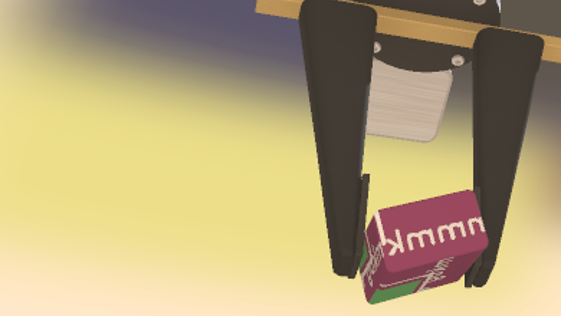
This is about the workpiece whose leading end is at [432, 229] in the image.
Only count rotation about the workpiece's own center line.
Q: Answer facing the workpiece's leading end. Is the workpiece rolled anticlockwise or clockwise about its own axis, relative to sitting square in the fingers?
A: Anticlockwise
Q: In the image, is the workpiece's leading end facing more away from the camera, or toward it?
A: Toward
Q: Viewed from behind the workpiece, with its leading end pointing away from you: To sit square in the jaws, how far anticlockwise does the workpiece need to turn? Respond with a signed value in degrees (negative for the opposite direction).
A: +20
